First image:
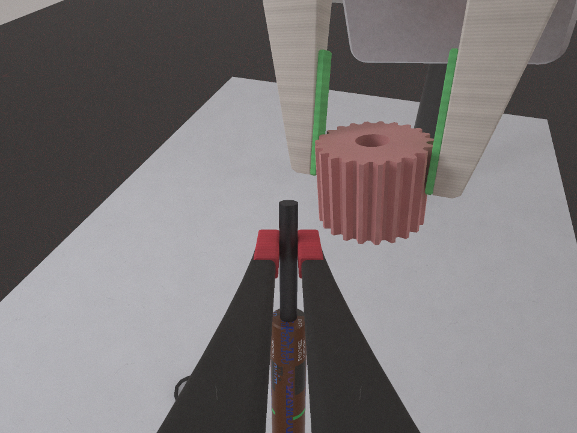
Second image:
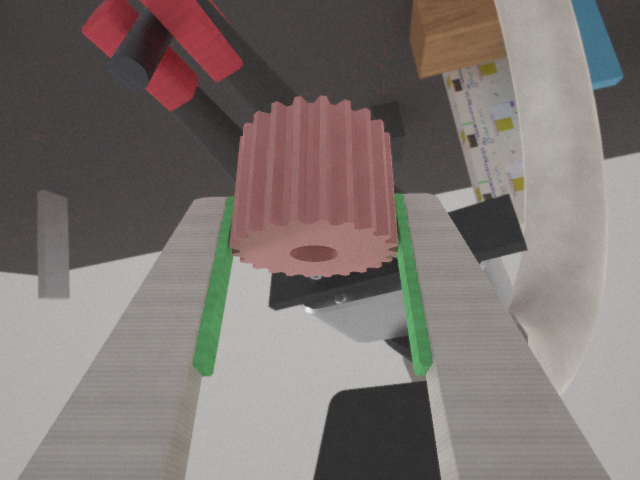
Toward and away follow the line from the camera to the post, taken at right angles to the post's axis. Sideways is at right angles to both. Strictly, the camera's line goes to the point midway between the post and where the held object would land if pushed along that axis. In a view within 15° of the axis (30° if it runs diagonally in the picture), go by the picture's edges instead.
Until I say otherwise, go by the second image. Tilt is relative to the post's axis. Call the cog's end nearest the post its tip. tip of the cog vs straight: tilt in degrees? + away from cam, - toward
-11.8°

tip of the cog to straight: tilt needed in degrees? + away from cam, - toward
+11.8°

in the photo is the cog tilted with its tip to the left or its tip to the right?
left

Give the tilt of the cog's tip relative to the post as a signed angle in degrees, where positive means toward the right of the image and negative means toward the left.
-7.5°

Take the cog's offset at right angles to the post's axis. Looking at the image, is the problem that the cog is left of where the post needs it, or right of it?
It's right of it.

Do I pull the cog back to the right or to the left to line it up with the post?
left

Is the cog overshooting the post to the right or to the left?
right
